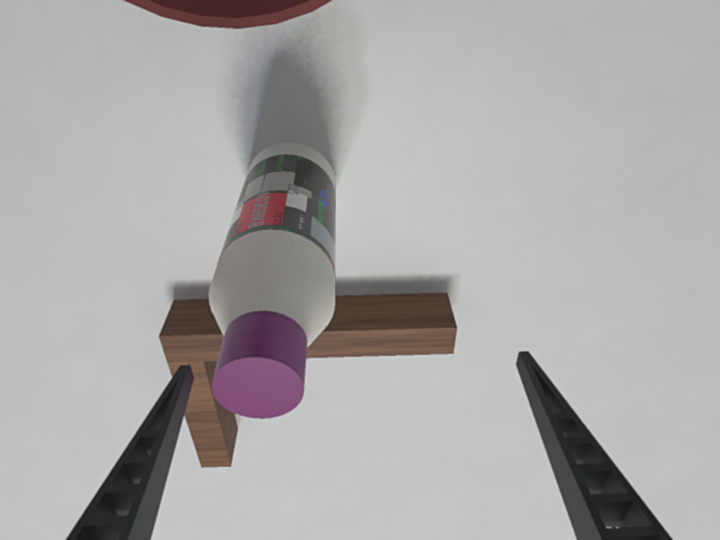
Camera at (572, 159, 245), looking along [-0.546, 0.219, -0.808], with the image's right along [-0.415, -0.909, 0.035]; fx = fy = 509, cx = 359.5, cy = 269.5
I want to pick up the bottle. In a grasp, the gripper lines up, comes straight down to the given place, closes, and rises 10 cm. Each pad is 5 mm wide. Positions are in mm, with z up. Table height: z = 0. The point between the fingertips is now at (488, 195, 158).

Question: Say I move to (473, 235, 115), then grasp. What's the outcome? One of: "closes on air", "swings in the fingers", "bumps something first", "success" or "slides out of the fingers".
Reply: success
